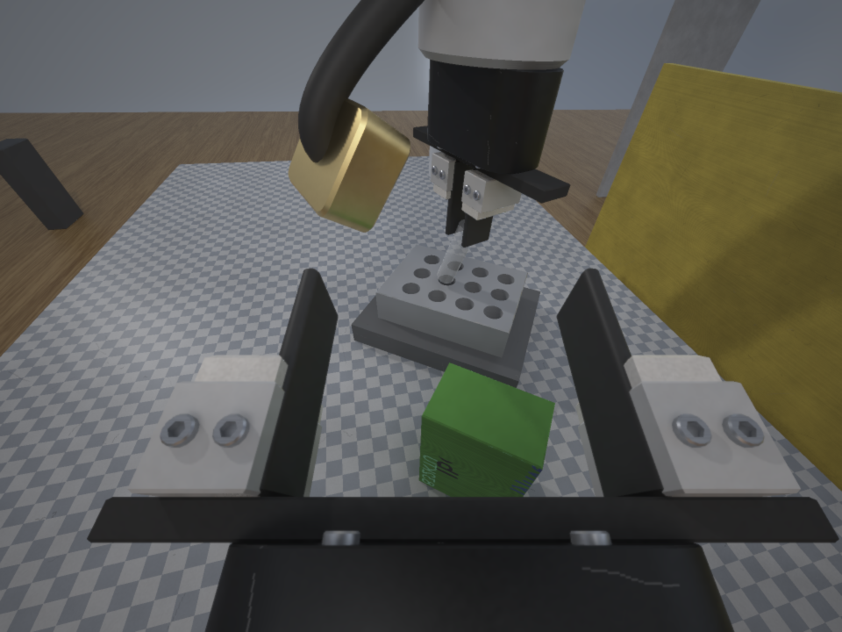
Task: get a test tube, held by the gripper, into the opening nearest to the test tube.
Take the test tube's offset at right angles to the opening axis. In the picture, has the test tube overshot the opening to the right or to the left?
It has overshot to the left.
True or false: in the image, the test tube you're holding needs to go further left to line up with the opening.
False
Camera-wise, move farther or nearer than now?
Farther
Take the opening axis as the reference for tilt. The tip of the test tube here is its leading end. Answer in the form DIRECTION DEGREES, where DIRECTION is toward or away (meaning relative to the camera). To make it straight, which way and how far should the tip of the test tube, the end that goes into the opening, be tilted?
toward 5.3
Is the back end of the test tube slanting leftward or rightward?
It slants rightward.
